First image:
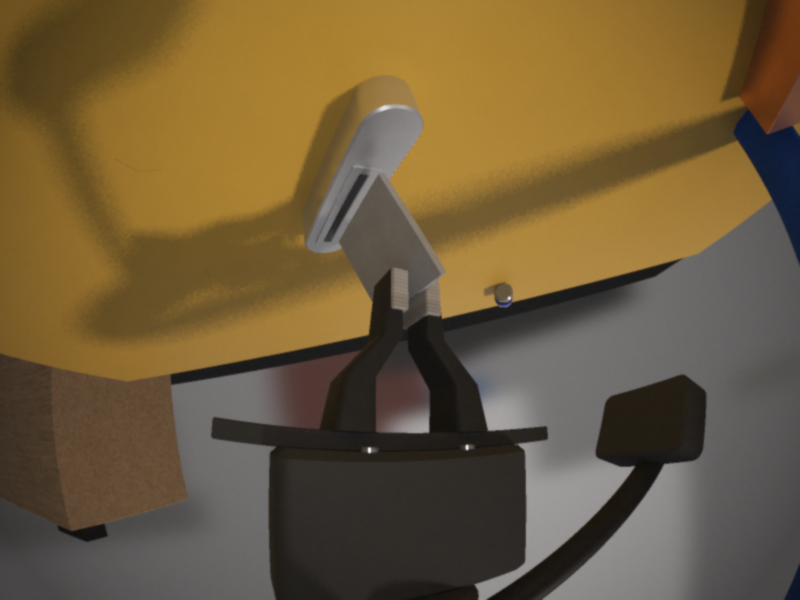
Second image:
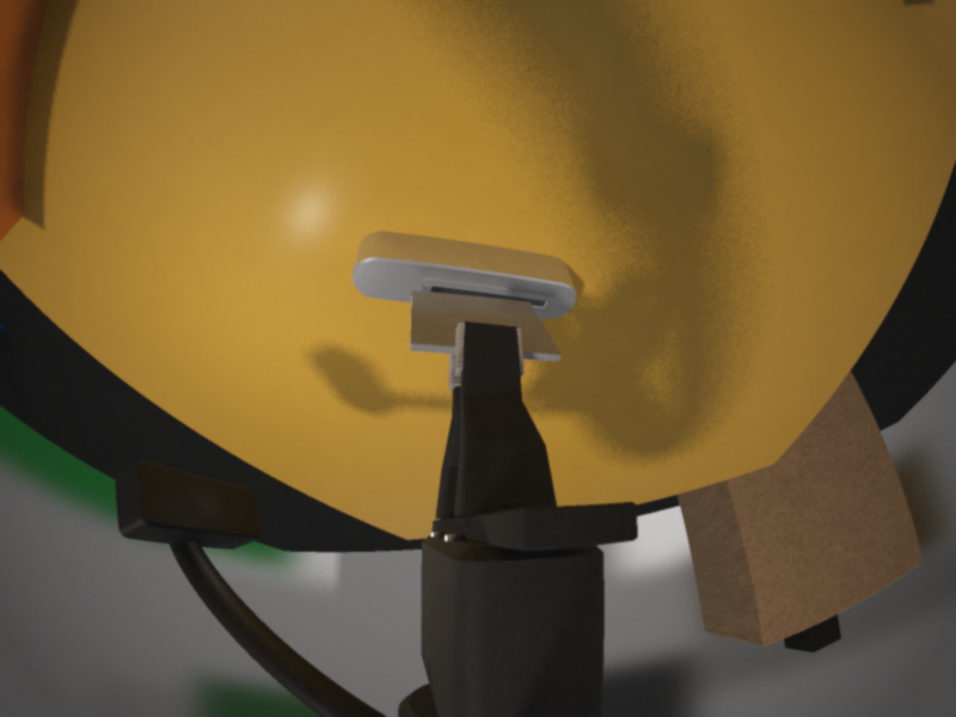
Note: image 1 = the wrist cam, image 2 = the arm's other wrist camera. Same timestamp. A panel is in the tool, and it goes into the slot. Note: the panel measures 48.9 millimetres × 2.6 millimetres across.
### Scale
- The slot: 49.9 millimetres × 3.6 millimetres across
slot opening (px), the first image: (343, 212)
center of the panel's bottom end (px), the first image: (358, 211)
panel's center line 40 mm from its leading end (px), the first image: (407, 294)
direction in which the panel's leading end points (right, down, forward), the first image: [-0.50, -0.86, 0.11]
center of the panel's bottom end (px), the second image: (472, 298)
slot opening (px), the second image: (490, 297)
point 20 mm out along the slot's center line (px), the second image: (494, 332)
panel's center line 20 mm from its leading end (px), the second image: (478, 321)
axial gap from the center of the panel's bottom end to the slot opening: 5.3 mm
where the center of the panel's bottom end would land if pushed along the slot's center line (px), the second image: (471, 289)
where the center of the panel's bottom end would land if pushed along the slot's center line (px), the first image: (356, 200)
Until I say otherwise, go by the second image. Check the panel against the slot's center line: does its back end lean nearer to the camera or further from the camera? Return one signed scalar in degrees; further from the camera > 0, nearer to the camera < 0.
-20
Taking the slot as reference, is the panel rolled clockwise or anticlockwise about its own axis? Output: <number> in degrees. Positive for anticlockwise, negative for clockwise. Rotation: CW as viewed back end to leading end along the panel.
1
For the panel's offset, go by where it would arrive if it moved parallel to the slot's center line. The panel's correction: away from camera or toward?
Away from the camera.
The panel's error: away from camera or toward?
Toward the camera.
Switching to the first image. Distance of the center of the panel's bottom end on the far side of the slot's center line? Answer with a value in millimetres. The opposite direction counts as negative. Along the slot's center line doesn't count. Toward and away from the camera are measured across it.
-6.7
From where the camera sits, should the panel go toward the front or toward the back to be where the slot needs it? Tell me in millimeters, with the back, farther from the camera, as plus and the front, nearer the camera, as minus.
+6.7 mm
